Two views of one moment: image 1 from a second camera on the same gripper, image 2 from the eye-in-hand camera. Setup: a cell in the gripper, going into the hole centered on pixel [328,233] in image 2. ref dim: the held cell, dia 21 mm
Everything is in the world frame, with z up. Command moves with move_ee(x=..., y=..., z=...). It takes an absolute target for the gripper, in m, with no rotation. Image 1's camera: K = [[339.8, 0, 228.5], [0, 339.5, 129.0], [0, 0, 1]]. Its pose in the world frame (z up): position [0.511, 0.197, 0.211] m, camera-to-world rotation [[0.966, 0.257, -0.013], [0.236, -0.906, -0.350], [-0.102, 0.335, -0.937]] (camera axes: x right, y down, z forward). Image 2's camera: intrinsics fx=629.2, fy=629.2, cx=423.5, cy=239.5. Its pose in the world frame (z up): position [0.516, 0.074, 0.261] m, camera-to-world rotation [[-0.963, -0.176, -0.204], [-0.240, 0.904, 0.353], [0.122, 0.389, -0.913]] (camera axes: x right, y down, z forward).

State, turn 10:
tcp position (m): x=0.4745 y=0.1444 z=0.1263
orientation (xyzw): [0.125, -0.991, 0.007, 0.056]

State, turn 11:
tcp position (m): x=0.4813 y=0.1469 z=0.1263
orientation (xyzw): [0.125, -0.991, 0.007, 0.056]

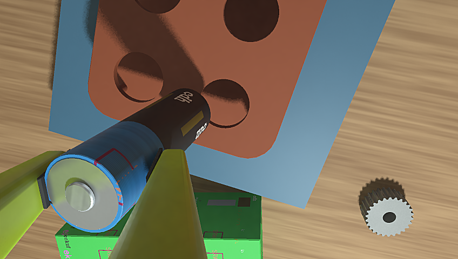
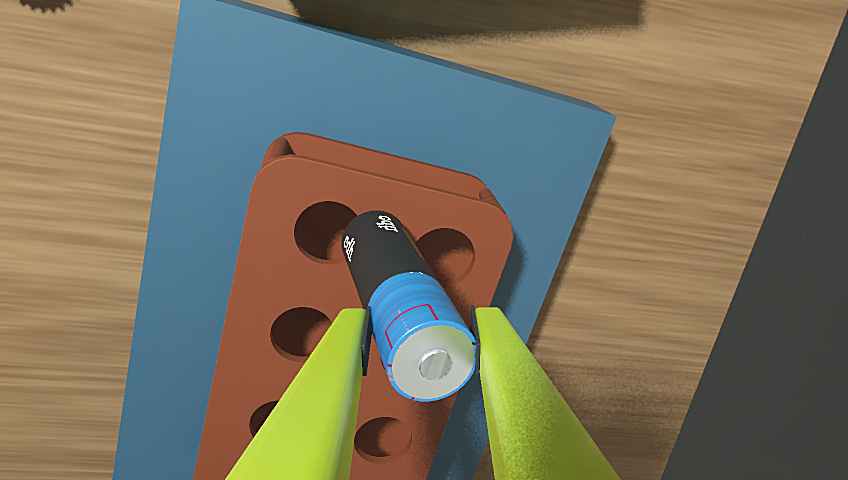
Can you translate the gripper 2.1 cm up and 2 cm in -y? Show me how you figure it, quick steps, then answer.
Now at x=0.4813 y=0.1469 z=0.1263
Move by x=0.0000 y=-0.0200 z=0.0210
x: 0.4813 + 0.0000 = 0.4813
y: 0.1469 - 0.0200 = 0.1269
z: 0.1263 + 0.0210 = 0.1473
Answer: move_ee(x=0.4813, y=0.1269, z=0.1473)

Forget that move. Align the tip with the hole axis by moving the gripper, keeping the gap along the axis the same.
move_ee(x=0.4951, y=0.1514, z=0.1263)

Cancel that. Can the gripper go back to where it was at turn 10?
move_ee(x=0.4745, y=0.1444, z=0.1263)
